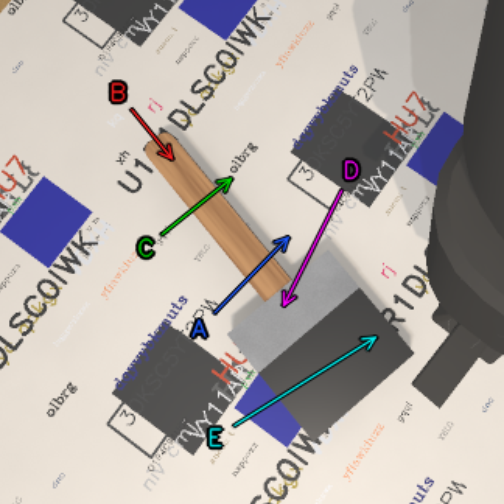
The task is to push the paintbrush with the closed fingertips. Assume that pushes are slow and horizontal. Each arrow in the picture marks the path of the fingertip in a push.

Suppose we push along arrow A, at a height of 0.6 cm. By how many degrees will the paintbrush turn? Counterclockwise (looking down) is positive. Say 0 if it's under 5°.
-28
